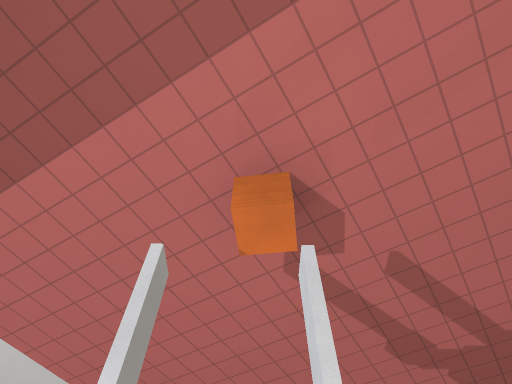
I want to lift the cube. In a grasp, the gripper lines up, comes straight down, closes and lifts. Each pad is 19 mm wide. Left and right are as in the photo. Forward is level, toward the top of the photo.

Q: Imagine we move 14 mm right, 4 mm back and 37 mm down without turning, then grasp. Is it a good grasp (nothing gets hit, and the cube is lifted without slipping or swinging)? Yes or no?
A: Yes

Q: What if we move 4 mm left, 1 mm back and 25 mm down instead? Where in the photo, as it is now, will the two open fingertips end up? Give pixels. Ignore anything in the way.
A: [168, 228] and [286, 228]

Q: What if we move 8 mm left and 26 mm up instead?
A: [133, 303] and [287, 304]

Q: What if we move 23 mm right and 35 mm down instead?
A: [222, 214] and [335, 215]

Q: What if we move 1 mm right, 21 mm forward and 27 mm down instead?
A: [174, 189] and [298, 190]

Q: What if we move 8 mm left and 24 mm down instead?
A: [161, 226] and [280, 227]

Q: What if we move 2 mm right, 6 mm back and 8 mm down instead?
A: [176, 257] and [302, 258]

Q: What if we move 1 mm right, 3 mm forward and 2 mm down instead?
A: [168, 250] and [302, 251]
